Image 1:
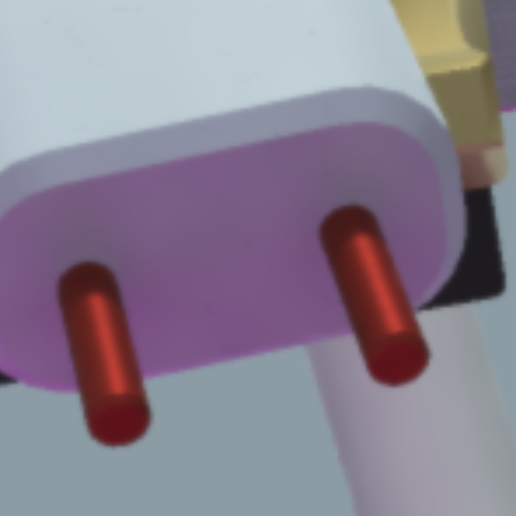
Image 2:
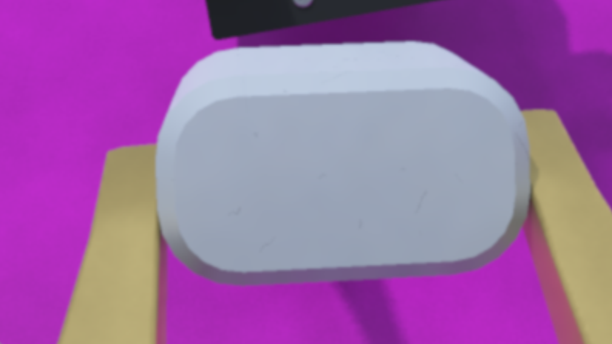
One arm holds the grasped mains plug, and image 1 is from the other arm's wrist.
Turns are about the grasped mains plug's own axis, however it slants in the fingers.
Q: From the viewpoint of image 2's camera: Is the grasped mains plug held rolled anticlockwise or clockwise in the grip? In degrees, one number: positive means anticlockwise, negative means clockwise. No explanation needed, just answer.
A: -3

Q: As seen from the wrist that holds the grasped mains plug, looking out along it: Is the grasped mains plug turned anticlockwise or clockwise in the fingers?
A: clockwise

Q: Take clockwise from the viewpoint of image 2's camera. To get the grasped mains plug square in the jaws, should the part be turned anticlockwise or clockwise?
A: anticlockwise

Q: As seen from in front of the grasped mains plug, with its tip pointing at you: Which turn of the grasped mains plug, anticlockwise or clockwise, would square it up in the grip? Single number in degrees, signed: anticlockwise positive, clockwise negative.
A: -3

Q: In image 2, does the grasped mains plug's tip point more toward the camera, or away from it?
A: away
